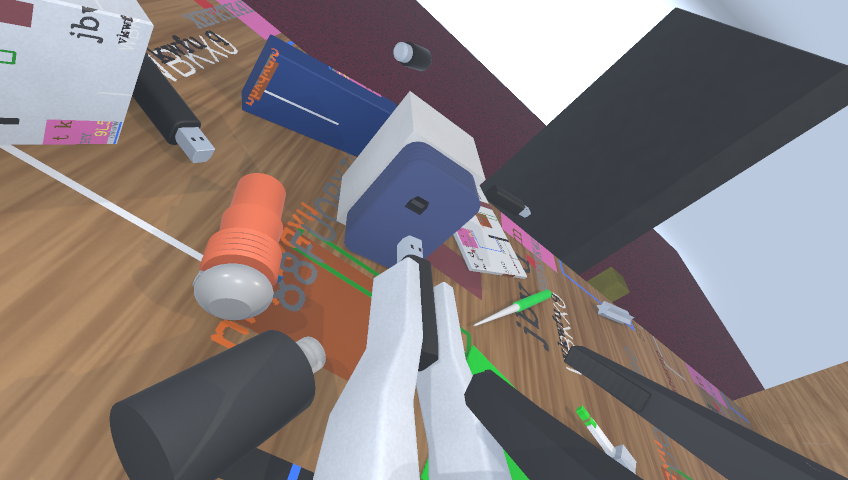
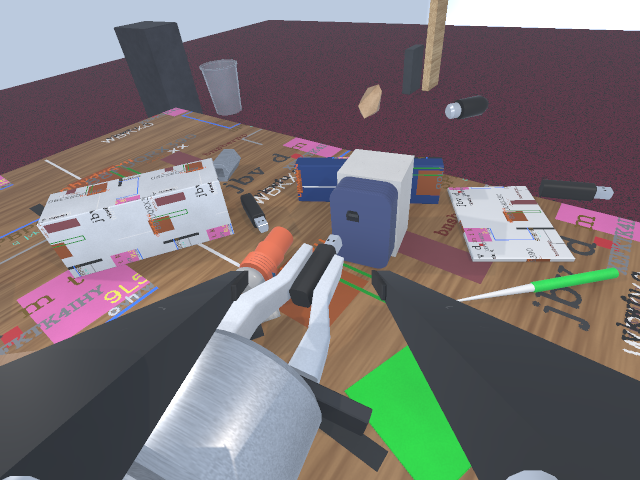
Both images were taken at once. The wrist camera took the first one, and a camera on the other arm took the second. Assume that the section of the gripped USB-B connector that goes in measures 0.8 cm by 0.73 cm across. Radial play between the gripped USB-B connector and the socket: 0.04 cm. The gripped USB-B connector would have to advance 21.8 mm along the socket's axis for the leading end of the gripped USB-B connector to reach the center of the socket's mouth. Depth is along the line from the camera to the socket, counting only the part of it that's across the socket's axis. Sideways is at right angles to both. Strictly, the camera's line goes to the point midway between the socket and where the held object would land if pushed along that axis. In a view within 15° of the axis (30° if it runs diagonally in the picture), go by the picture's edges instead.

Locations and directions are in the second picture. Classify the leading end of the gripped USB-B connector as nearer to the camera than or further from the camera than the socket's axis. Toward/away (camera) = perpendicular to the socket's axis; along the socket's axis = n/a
Further
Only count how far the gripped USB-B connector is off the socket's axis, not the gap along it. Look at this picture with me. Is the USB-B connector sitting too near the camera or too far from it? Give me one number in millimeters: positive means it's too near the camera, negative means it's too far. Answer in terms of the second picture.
-3.9 mm
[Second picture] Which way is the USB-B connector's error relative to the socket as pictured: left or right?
Left
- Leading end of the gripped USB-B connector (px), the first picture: (410, 242)
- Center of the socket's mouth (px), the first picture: (417, 205)
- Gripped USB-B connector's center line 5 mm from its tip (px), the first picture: (410, 252)
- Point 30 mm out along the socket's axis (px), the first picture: (422, 257)
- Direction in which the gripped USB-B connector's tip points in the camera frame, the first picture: [-0.06, -0.72, 0.69]
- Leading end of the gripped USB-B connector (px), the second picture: (335, 239)
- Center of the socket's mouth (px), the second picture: (352, 216)
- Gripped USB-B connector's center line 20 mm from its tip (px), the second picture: (322, 261)
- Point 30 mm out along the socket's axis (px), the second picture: (334, 245)
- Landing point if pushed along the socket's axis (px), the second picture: (348, 219)
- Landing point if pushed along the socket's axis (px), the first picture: (408, 206)
